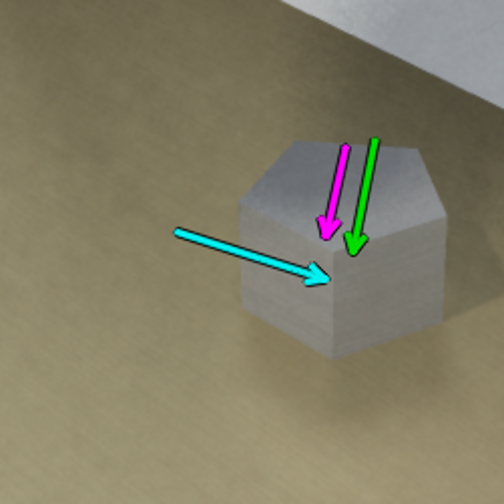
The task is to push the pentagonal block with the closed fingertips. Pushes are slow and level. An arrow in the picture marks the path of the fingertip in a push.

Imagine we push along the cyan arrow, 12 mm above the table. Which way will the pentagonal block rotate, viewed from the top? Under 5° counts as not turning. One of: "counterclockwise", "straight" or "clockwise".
counterclockwise
